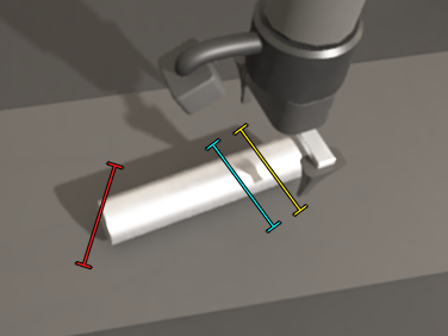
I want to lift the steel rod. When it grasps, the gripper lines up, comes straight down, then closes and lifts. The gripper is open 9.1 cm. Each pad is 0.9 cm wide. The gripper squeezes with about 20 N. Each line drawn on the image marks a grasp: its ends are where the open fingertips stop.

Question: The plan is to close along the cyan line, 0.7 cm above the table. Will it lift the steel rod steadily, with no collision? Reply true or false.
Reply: false
